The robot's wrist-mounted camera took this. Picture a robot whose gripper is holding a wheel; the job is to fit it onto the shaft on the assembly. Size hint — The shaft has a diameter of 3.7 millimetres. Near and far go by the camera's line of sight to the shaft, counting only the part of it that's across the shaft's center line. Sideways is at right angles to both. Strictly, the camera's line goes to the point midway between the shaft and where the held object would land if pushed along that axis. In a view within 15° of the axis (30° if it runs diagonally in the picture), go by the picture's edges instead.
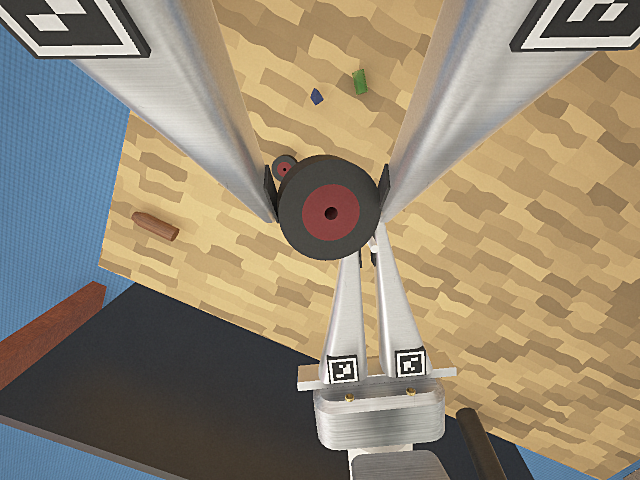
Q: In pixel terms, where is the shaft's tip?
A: [374, 249]

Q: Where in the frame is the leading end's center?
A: [322, 201]

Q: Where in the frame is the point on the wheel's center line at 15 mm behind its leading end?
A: [329, 211]

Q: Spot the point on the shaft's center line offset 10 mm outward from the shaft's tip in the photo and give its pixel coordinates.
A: [379, 258]

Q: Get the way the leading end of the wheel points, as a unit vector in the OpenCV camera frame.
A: [-0.17, -0.37, 0.91]

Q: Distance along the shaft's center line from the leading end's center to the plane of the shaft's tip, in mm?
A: 2.6 mm

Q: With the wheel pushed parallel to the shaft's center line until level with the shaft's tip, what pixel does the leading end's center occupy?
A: [322, 199]

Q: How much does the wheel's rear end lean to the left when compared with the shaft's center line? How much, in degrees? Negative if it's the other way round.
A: -8

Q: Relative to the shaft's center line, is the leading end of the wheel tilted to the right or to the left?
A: Left

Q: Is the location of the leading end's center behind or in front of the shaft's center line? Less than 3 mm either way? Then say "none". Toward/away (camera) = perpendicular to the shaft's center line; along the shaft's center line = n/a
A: In front

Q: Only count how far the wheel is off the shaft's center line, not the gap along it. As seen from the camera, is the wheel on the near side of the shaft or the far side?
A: near

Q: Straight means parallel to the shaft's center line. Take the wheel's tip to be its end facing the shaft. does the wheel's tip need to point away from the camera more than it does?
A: yes

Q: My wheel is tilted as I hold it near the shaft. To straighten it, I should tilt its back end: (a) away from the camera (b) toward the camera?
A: b

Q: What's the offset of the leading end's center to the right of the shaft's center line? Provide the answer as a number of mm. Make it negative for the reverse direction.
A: -13.6
